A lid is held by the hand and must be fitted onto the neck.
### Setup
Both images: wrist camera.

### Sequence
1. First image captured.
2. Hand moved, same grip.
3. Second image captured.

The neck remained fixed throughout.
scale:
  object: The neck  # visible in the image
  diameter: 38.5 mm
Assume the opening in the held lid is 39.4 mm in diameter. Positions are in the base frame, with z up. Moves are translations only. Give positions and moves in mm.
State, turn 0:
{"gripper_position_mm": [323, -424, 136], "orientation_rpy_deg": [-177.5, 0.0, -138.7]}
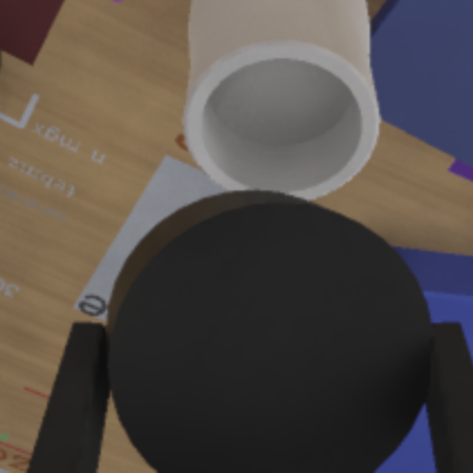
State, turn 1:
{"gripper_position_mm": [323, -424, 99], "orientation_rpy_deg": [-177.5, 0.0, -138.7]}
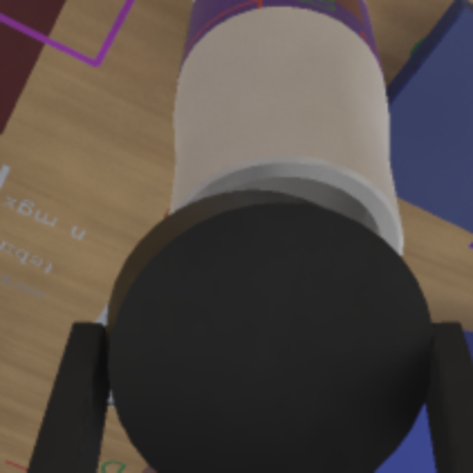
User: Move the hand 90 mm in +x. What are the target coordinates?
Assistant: [413, -424, 99]
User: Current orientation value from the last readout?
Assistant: [-177.5, 0.0, -138.7]
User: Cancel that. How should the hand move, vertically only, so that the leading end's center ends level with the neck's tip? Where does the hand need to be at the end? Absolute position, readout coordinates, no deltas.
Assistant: [323, -424, 84]
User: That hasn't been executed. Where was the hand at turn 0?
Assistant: [323, -424, 136]
